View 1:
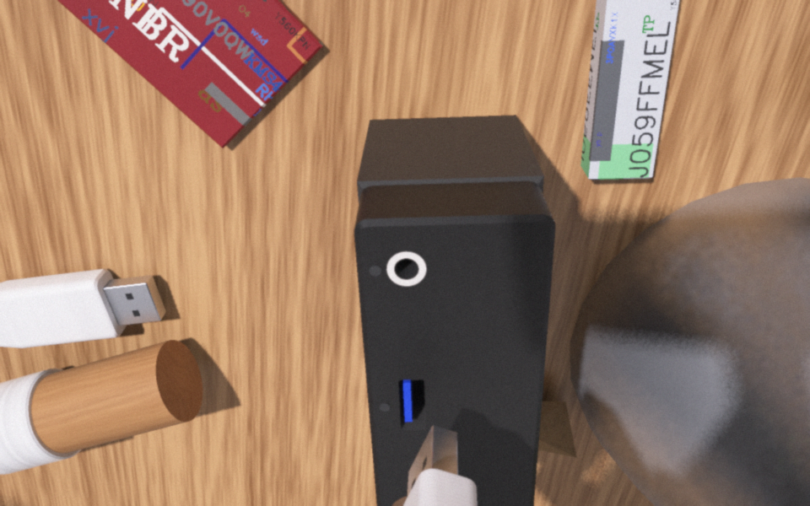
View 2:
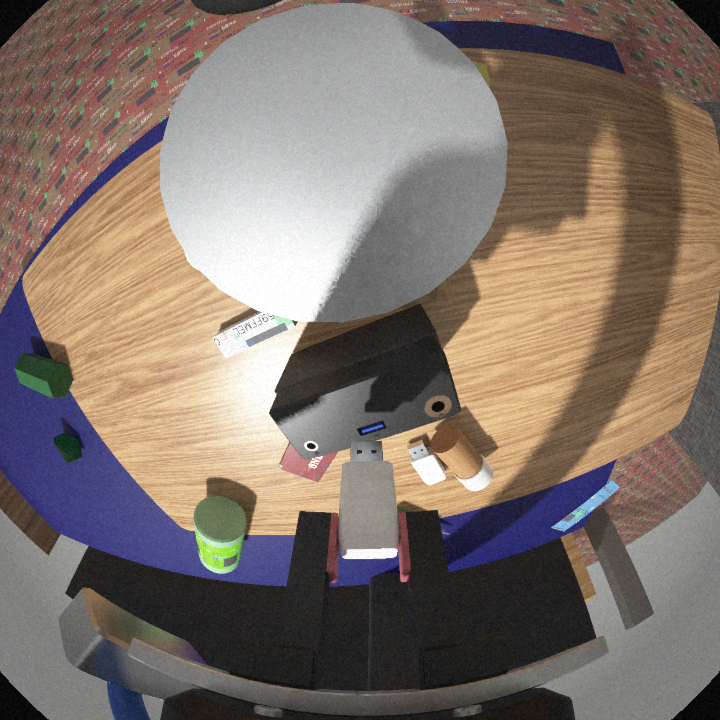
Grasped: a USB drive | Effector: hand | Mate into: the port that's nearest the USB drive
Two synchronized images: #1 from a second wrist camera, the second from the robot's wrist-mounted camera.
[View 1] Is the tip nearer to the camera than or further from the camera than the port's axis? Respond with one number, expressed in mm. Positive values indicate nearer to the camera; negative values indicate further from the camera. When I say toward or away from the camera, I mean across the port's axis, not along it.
1.1

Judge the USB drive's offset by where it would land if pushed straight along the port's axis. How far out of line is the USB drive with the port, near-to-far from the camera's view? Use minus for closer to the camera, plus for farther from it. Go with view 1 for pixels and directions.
-1.1 mm

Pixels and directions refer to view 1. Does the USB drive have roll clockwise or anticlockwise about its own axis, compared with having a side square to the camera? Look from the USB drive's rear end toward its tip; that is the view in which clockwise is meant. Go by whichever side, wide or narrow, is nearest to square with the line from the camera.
clockwise

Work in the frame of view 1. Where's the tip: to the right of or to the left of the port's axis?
right

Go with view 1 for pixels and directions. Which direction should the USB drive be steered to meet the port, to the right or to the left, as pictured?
It should be steered to the left.

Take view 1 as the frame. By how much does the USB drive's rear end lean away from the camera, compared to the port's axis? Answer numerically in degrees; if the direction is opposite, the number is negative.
0

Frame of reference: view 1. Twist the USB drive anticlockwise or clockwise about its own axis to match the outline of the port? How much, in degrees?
22° anticlockwise

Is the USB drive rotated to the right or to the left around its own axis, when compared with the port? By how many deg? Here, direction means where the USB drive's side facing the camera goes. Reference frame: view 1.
22° right

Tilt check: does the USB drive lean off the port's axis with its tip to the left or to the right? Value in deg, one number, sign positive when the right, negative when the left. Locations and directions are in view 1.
2
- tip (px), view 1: (432,452)
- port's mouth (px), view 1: (412,405)
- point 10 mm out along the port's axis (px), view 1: (412,444)
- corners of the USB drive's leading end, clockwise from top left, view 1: (432,424), (457,431), (432,478), (408,471)
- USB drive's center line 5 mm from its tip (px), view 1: (432,474)
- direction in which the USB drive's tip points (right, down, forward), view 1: [0.05, -0.48, 0.88]
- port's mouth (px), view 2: (371,428)
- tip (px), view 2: (366,444)
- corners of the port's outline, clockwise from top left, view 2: (356,428), (383,420), (387,428), (360,436)
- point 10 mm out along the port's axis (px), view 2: (372,444)
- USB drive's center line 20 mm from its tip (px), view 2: (367,486)
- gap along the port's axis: 13.0 mm
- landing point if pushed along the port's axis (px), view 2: (366,423)
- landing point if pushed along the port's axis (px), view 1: (431,401)
